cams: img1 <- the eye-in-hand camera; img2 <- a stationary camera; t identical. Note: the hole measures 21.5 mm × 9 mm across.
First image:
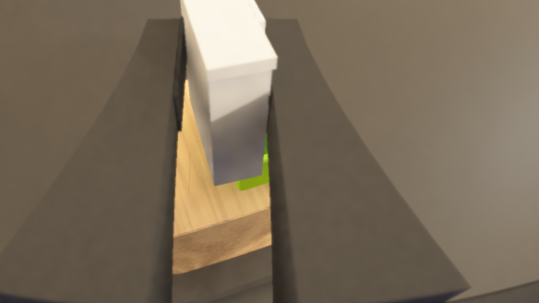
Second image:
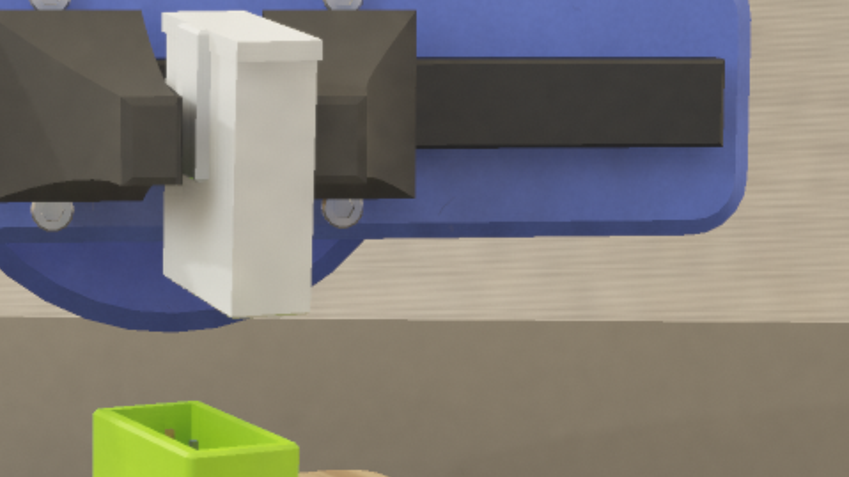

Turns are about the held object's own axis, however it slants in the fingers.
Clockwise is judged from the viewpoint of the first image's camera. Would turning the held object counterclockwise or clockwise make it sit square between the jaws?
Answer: clockwise
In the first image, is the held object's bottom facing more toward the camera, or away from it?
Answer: away
